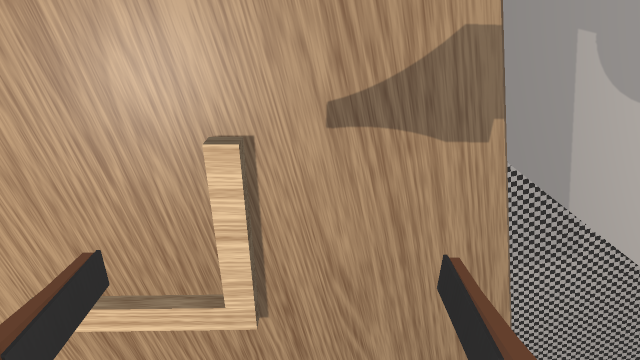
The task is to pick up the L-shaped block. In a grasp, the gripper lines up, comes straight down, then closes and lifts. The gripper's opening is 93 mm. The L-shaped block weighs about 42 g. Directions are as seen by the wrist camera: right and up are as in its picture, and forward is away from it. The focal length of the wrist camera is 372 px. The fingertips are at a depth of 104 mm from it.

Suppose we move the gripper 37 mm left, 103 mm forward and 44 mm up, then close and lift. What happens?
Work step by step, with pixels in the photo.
Open fingertips: [146, 143] and [314, 146]
Their height above the table: 8 mm
Way in: clear.
The fingers overlap it by 5 mm from their tips.
Width at the pads: 19 mm
Once gripped, the pads press on it head-on.
Weight: about 42 g
Center of mass: [179, 279], 102 mm horizontally from the middle of where it's gripped
The pads can hold that.
Answer: It's held firmly, and lifts cleanly.
